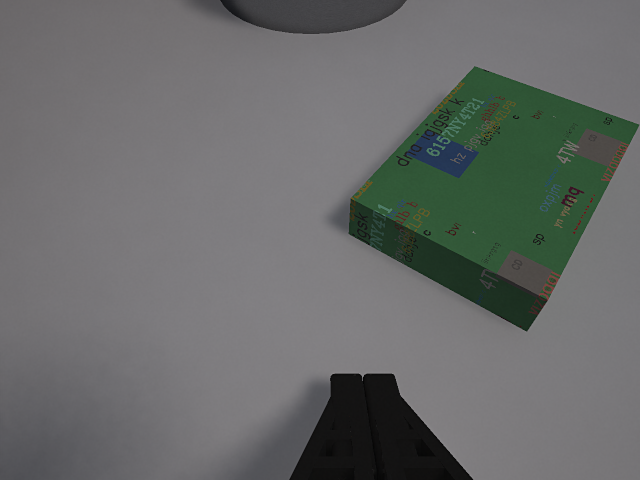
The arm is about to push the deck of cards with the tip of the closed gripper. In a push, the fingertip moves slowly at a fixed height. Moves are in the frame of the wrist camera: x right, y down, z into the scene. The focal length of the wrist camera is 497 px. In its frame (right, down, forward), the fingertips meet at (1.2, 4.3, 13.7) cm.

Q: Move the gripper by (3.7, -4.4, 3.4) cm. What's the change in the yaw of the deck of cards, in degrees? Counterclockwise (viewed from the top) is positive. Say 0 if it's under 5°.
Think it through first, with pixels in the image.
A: The push goes from (362, 397) to (461, 236).
In the image, it goes mostly up.
The center of mass is at (496, 178).
The push's line passes through the center of mass.
Pushing up, through the center of mass, slides it with almost no turn.
Answer: 0
